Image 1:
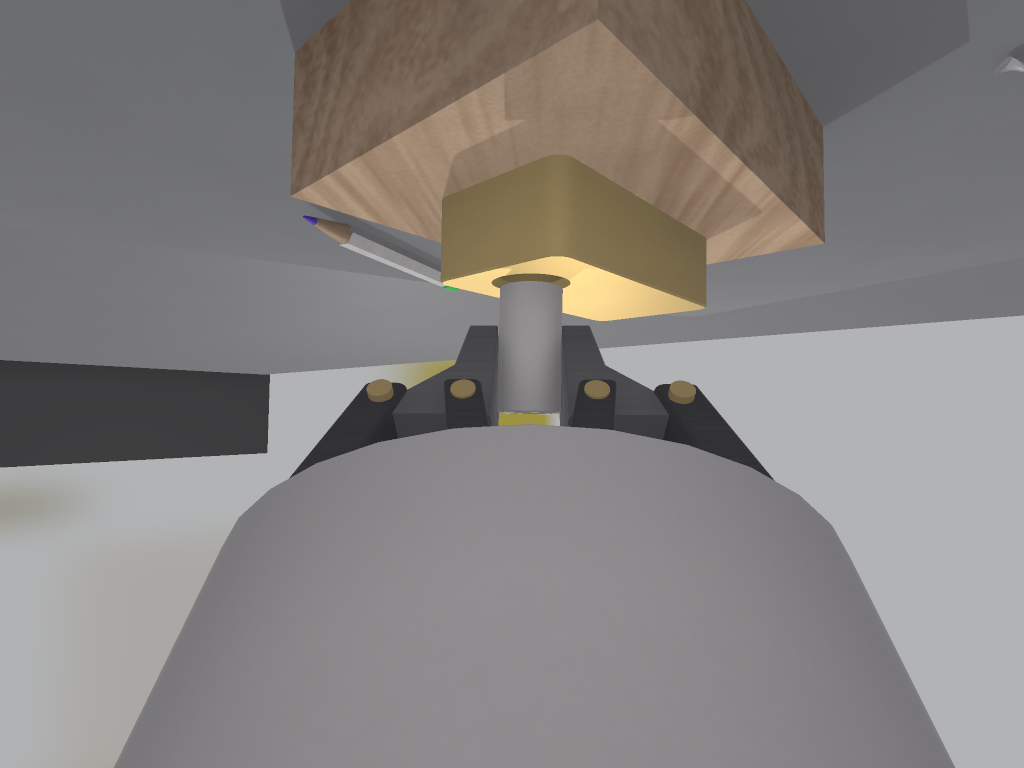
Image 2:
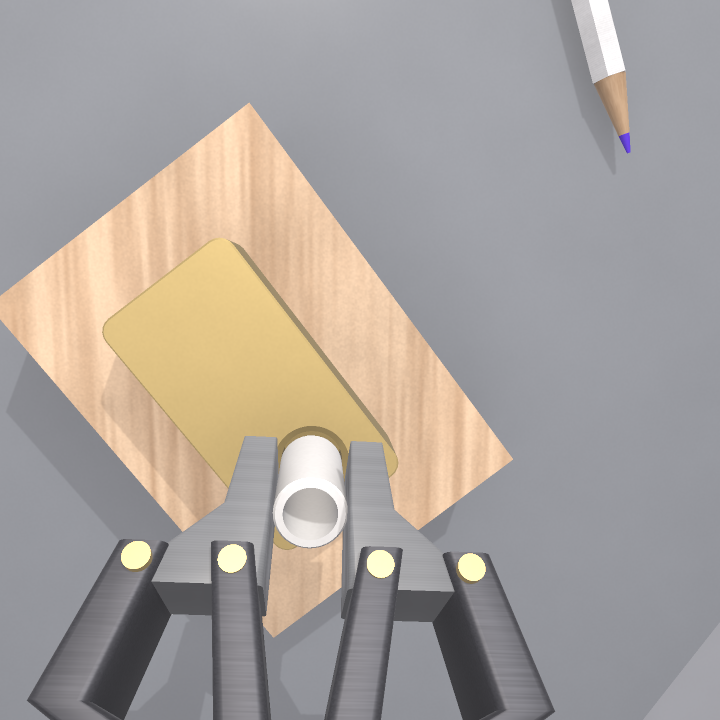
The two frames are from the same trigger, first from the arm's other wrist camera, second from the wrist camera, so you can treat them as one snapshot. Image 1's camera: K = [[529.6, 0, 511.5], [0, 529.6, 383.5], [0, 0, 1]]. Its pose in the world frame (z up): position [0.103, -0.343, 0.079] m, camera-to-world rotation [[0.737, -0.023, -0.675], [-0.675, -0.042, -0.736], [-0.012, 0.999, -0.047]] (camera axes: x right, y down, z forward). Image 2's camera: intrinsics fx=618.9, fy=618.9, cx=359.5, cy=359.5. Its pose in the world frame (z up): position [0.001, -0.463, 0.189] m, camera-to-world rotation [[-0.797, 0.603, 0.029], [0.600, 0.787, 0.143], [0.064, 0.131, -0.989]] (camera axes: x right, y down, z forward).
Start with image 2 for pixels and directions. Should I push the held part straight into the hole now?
Yes. It's lined up and straight, so slide it straight in.
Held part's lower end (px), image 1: (531, 289)
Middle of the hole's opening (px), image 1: (530, 283)
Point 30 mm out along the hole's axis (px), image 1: (529, 420)
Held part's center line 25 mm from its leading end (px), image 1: (528, 403)
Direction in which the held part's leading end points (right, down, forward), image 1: [0.02, -1.00, 0.08]
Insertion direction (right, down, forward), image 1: [0.01, -1.00, 0.05]
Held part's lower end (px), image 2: (311, 464)
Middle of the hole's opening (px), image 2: (311, 462)
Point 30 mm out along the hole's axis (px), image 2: (309, 511)
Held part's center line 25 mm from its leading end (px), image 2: (310, 509)
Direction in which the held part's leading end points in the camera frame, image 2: [-0.07, -0.17, 0.98]
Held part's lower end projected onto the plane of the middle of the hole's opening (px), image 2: (311, 463)
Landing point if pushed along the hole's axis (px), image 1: (531, 283)
